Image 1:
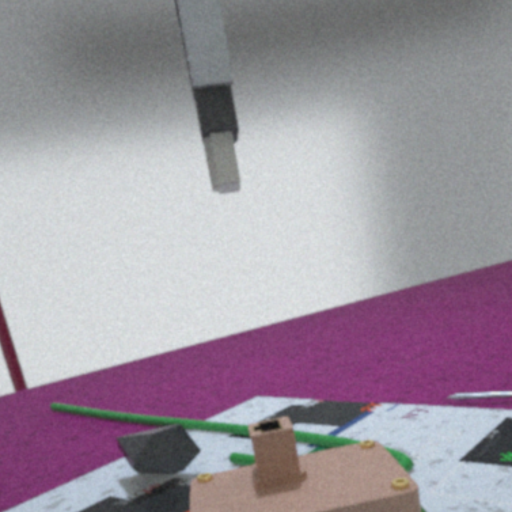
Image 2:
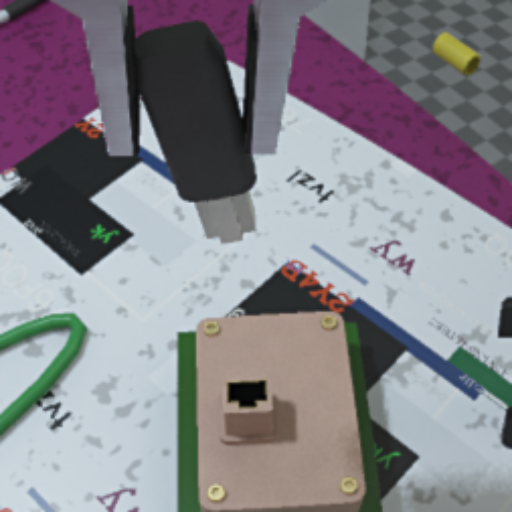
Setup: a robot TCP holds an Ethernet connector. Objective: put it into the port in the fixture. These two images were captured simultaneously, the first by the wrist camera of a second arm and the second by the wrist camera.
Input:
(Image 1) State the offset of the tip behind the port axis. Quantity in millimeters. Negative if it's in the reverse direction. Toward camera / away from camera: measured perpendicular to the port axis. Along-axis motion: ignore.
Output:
3
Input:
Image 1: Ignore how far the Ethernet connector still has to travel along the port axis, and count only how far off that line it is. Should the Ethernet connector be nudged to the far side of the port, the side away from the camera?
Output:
No
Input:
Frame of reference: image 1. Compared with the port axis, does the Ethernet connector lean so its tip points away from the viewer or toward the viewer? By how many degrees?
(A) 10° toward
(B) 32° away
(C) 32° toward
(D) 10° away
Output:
A
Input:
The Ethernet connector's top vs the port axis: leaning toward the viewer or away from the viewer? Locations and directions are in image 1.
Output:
Away
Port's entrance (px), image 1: [270, 425]
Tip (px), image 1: [229, 188]
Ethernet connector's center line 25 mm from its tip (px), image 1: [214, 103]
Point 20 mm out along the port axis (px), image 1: [259, 370]
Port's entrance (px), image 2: [247, 391]
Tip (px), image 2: [231, 225]
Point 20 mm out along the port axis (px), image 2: [246, 358]
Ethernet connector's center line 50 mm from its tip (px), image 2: [176, 55]
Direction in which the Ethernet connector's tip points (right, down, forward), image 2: [0.25, 0.60, 0.76]
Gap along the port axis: 78 mm
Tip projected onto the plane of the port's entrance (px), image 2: [238, 388]
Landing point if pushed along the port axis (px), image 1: [272, 423]
